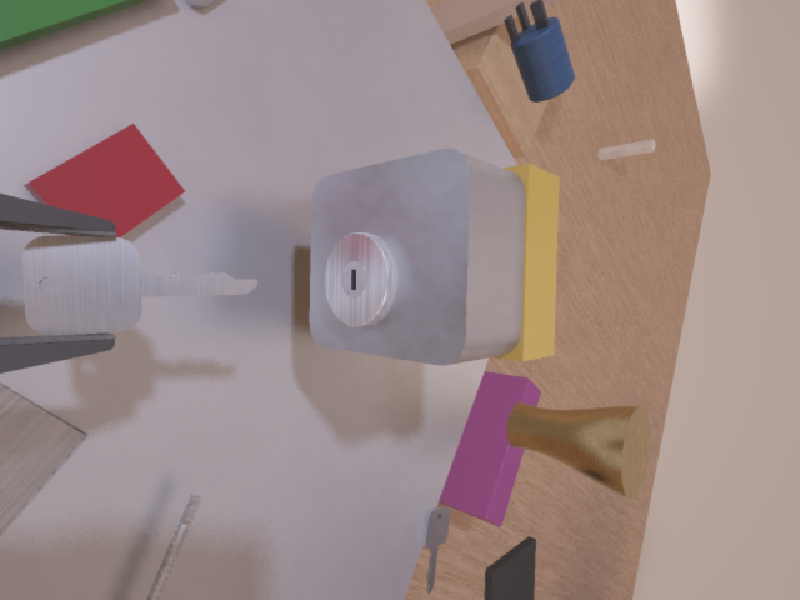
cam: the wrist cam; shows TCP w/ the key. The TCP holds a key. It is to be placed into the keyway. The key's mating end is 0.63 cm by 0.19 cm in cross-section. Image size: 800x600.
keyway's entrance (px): (353, 279)
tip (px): (256, 282)
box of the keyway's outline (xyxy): [351, 269, 356, 289]
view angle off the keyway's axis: 48°
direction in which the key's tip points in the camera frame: [0.87, -0.03, 0.49]
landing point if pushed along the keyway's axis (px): (350, 285)
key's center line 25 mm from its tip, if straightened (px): (164, 280)
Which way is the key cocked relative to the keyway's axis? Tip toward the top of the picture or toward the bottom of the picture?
up
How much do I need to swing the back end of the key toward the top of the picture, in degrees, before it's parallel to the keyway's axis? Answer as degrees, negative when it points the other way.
2
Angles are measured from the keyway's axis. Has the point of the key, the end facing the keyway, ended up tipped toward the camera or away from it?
Toward the camera
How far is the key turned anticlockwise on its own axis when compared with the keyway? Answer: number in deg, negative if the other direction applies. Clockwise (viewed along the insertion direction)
0
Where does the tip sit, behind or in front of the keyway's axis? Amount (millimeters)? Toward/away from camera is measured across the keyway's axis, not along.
2 mm behind
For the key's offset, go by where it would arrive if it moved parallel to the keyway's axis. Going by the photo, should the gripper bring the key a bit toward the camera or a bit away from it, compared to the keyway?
A bit toward the camera, 2 mm.
